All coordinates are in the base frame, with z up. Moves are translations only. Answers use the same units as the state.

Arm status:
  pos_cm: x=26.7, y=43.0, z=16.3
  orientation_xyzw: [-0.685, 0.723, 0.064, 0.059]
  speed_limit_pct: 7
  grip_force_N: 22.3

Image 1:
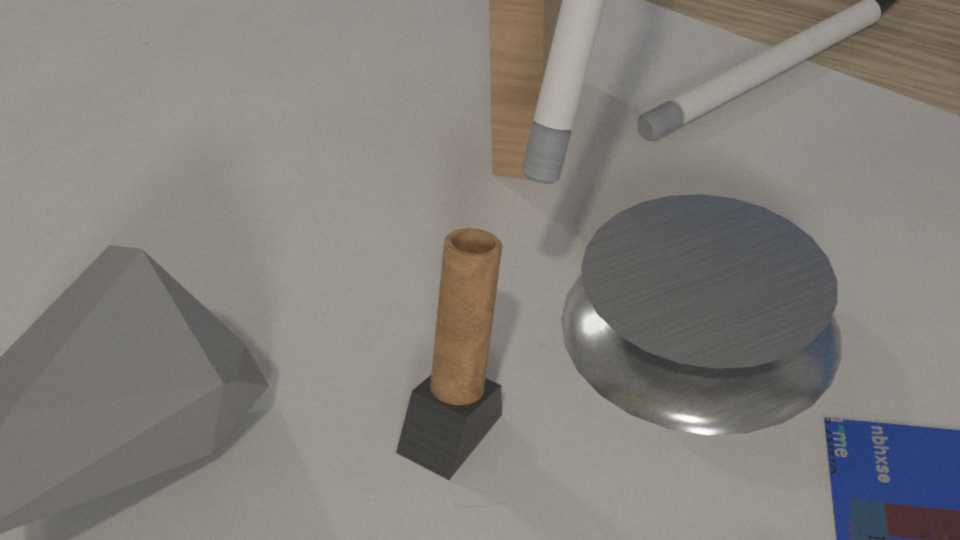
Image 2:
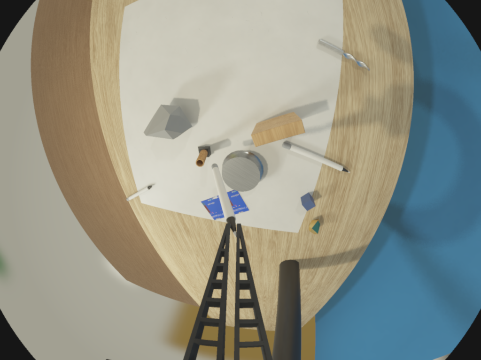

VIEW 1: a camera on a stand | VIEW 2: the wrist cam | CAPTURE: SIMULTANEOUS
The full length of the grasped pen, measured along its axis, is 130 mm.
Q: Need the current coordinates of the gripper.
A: x=26.7, y=43.0, z=16.3
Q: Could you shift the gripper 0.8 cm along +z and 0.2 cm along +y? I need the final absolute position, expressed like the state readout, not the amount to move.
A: x=26.7, y=43.2, z=17.1
